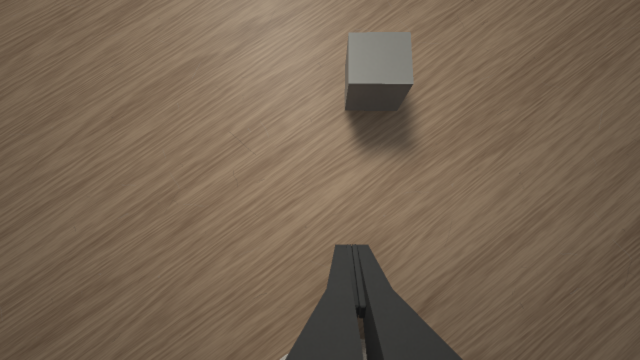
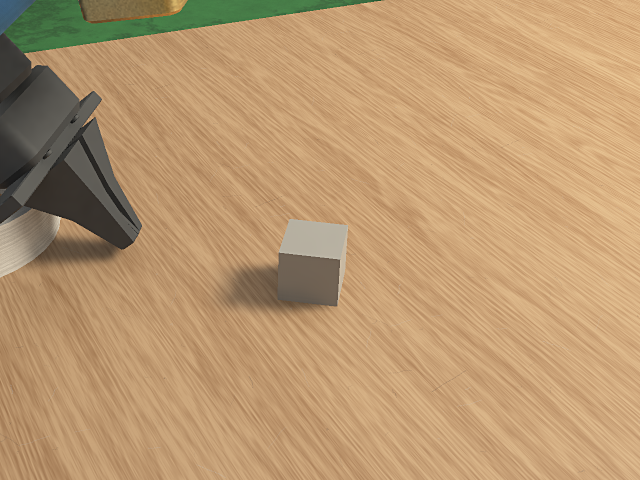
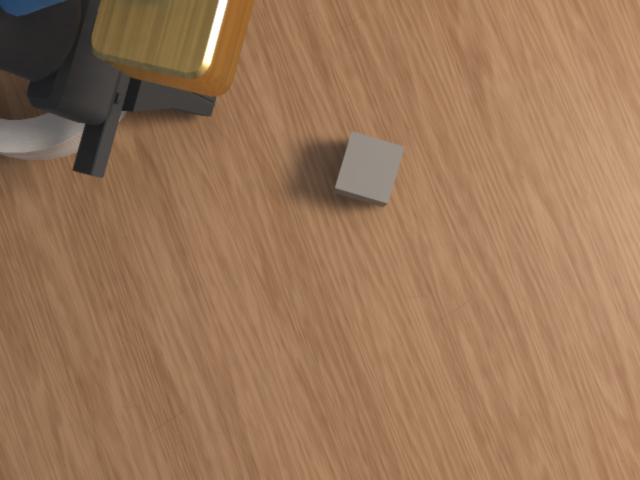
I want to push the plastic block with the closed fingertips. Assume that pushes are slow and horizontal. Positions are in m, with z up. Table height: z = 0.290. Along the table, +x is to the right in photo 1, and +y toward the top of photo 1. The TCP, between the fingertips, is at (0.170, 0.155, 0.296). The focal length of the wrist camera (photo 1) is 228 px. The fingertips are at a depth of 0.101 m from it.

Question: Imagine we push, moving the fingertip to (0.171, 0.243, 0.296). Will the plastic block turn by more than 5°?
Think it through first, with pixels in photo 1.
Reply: The push goes from (351, 249) to (348, 72).
In photo 1, it goes mostly up.
The center of mass is at (374, 74). Projected to the push's height, it's at (372, 81).
The push's line passes left of the center of mass.
Pushing up, left of the center of mass, turns it clockwise.
Answer: Yes.

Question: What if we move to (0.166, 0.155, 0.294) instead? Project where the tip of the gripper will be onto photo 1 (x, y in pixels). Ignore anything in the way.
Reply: (341, 248)

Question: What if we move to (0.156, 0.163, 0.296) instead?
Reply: (320, 230)

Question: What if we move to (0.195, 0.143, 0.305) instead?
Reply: (419, 285)
